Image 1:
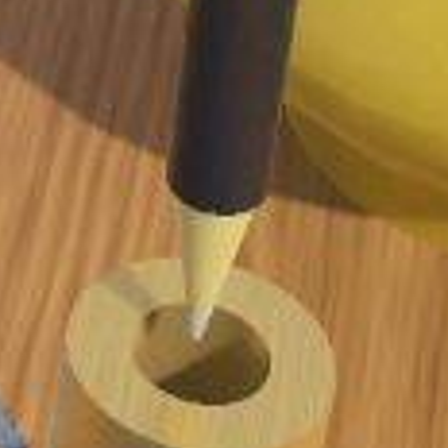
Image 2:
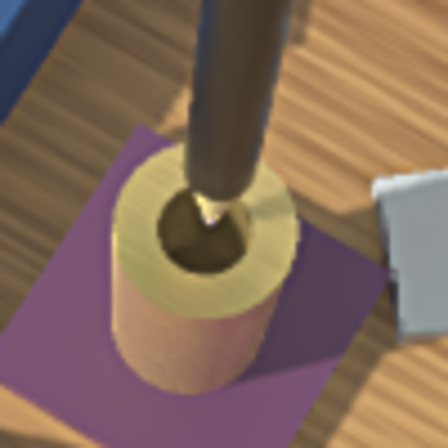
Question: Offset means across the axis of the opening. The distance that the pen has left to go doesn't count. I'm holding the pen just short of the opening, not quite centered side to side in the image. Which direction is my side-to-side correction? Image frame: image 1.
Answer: Rightward.

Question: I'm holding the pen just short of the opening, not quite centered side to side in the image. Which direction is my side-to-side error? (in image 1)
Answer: Leftward.

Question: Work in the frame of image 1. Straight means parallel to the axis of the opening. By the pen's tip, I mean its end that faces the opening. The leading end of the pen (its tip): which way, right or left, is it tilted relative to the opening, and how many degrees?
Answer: Right, 2°

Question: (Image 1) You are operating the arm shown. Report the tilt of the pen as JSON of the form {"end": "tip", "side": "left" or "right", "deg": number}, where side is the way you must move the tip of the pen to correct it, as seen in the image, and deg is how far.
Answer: {"end": "tip", "side": "left", "deg": 2}

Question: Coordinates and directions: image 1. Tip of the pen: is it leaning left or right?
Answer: Right.
